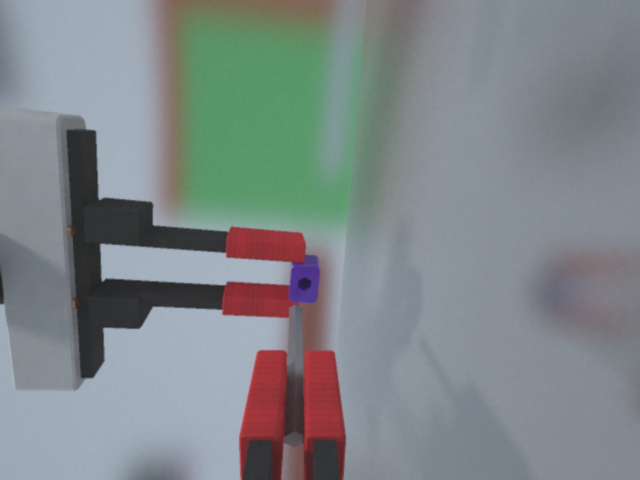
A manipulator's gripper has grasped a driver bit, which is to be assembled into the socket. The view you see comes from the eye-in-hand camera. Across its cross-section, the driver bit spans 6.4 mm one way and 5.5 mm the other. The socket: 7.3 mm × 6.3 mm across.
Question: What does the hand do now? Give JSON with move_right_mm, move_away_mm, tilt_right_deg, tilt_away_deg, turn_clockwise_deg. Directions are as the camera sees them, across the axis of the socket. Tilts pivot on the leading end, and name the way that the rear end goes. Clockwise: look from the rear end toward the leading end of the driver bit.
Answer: {"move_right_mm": 4.0, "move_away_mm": -8.8, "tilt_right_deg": -1, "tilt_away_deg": -1, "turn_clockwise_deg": 4}
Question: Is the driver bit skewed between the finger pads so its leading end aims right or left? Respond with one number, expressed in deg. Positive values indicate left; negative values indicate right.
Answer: 1
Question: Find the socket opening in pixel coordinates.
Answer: (304, 284)
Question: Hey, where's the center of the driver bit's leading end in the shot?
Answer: (295, 310)
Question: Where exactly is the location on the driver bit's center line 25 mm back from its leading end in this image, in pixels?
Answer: (295, 341)
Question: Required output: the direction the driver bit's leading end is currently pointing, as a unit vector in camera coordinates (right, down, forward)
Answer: [-0.06, -0.31, 0.95]
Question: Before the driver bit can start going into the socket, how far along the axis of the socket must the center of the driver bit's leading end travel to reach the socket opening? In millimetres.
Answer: 10.0 mm
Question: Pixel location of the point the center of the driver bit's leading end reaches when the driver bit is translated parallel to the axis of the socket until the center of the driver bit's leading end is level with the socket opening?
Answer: (296, 300)
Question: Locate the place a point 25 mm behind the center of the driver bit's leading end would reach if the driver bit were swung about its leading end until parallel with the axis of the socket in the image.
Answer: (294, 340)
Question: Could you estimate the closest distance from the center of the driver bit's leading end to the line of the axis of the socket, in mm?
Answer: 9.6 mm
